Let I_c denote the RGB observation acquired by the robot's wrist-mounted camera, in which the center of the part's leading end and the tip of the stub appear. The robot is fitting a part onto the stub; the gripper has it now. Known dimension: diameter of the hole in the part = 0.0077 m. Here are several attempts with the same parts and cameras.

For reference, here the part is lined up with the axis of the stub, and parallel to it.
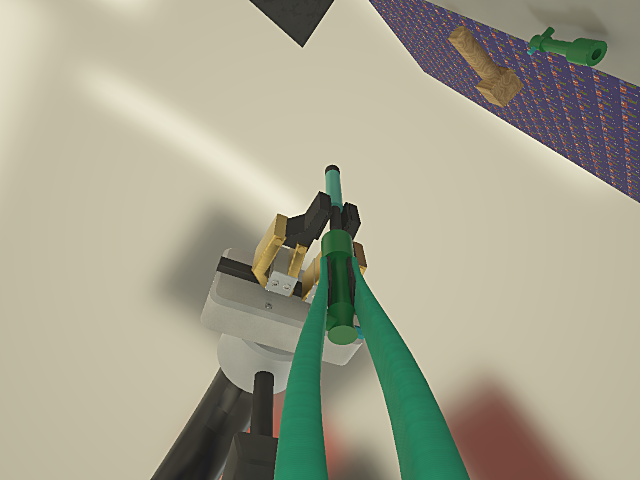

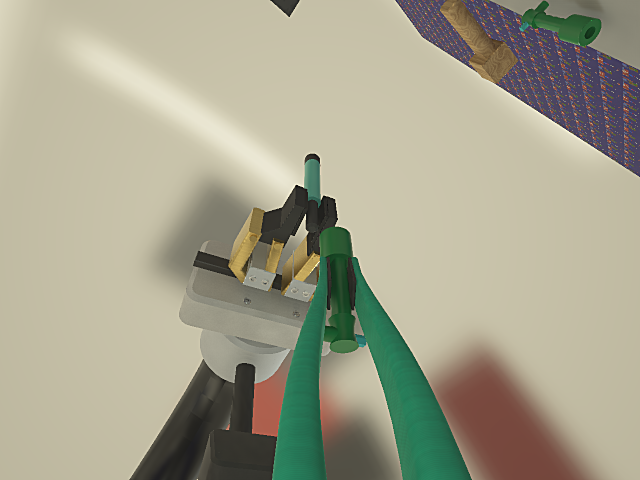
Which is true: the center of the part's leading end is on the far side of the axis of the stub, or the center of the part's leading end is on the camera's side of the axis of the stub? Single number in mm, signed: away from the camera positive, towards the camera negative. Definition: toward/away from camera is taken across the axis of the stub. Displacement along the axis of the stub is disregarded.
0.7
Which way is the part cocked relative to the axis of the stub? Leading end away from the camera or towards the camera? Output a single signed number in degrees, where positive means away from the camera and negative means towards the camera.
-5.8
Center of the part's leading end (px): (335, 237)
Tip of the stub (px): (311, 229)
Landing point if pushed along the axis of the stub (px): (334, 229)
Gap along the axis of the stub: 6.7 mm

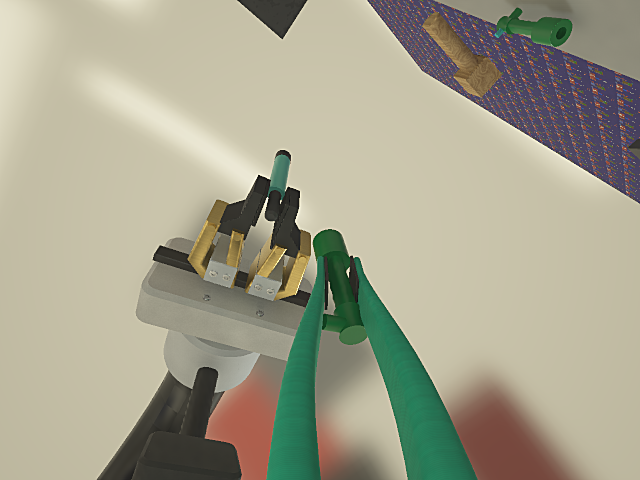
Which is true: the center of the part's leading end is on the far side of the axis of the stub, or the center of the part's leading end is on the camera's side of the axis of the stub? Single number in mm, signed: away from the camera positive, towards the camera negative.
10.9
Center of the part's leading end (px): (327, 241)
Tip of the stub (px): (270, 217)
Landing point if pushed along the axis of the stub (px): (327, 238)
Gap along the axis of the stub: 2.6 mm

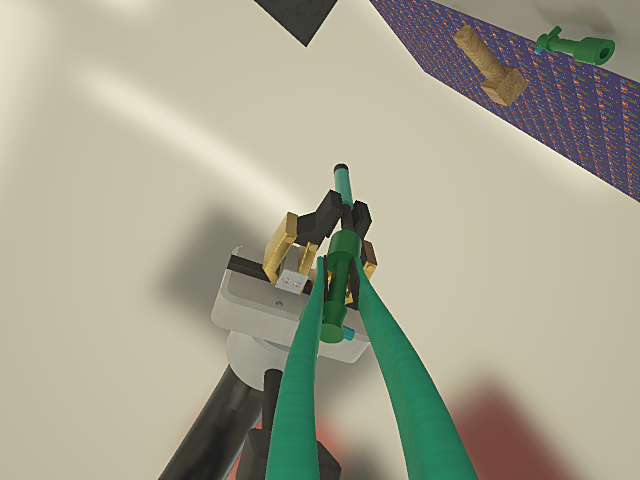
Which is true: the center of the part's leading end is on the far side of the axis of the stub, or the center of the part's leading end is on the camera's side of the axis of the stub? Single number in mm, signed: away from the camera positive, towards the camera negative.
0.4
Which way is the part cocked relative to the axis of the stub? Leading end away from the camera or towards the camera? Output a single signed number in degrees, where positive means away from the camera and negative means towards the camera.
1.7
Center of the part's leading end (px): (346, 242)
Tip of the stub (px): (347, 230)
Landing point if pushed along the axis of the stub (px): (344, 231)
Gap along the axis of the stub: 10.8 mm

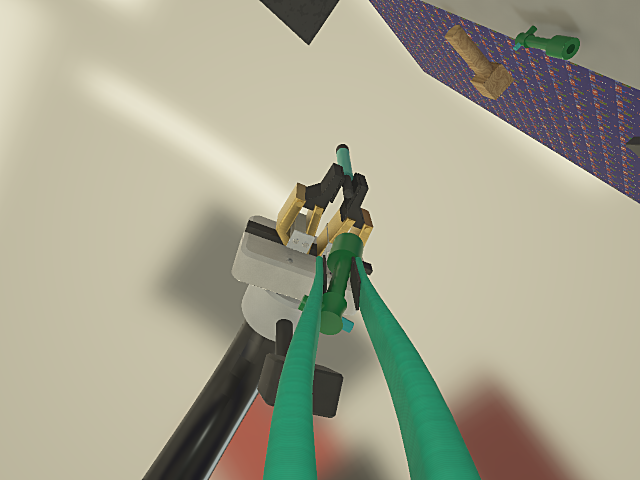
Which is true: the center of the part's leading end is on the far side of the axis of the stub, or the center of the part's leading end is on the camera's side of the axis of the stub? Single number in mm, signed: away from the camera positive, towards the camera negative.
-0.7
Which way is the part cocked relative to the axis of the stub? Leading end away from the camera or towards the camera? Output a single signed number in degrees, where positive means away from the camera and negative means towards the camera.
9.4
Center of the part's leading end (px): (348, 245)
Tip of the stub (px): (348, 194)
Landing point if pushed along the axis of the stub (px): (342, 194)
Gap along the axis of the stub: 57.9 mm

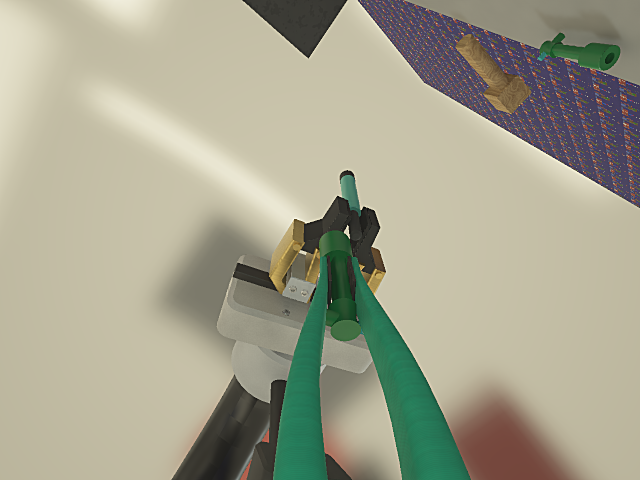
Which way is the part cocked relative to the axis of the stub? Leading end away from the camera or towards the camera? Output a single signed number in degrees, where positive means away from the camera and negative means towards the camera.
1.6
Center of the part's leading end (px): (334, 243)
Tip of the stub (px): (355, 236)
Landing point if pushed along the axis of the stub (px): (334, 237)
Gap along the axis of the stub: 5.7 mm

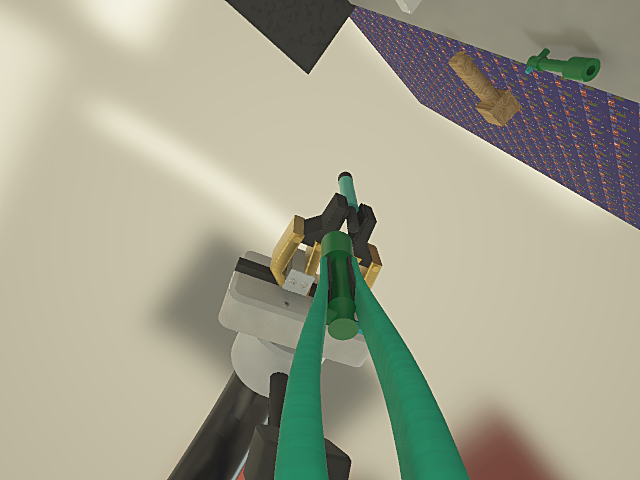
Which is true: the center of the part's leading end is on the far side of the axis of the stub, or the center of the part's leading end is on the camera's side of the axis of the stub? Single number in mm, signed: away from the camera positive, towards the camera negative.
-2.0
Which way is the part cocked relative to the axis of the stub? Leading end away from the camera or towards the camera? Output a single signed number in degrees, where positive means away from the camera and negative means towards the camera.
0.0
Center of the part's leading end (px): (336, 243)
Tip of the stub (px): (353, 229)
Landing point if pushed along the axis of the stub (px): (335, 228)
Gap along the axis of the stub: 16.6 mm

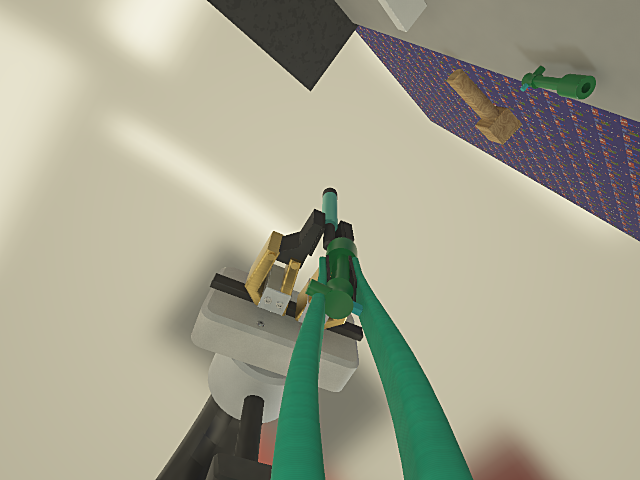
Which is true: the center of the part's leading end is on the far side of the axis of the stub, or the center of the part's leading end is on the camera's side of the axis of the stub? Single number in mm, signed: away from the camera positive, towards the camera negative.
0.6
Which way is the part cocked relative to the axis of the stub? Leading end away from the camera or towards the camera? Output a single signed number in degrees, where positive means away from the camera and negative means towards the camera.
12.6
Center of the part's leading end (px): (341, 251)
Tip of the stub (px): (328, 247)
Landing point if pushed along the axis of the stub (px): (341, 248)
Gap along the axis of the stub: 4.0 mm
